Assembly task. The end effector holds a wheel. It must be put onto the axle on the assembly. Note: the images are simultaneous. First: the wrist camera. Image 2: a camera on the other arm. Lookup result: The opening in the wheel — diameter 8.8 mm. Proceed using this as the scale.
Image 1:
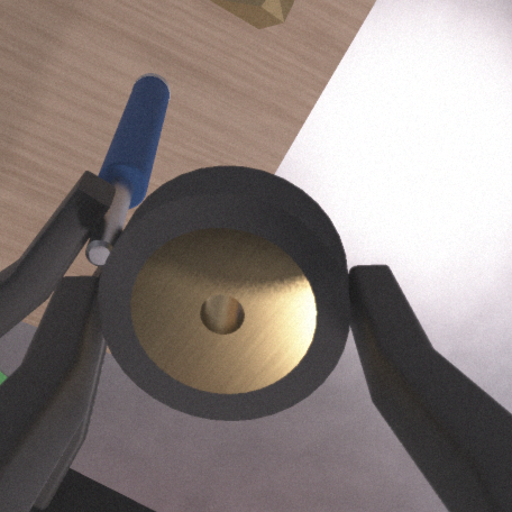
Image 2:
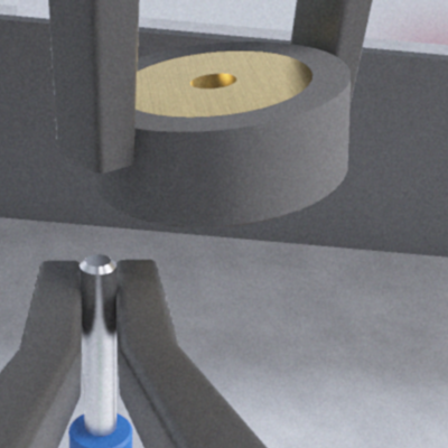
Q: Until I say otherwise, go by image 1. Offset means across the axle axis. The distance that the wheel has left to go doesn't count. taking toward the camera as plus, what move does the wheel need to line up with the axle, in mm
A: -5.7 mm
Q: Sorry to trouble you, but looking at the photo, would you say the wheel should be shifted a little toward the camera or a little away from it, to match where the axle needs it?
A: away
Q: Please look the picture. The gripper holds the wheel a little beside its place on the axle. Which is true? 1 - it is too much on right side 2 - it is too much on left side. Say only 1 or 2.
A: 1
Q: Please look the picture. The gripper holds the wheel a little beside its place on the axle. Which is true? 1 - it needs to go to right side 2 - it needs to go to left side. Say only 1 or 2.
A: 2
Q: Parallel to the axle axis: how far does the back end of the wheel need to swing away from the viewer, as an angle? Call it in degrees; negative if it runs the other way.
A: 2.3
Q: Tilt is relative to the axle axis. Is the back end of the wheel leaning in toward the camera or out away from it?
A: toward
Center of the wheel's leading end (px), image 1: [231, 275]
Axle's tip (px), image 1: [99, 255]
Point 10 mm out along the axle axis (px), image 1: [93, 276]
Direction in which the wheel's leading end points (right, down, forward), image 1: [0.10, -0.42, 0.90]
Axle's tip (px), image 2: [98, 260]
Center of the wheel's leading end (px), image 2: [218, 170]
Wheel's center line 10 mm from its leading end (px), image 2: [215, 123]
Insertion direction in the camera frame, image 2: [0.01, 0.86, 0.51]
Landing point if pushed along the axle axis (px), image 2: [215, 217]
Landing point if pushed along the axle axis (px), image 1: [231, 254]
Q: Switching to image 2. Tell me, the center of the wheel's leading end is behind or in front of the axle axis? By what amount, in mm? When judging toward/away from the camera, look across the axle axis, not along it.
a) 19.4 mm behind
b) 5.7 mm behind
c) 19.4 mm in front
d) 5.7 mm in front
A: a
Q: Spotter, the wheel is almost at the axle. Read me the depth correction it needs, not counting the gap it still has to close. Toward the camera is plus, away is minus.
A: +19.4 mm
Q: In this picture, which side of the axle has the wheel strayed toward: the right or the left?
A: It has strayed toward the right.
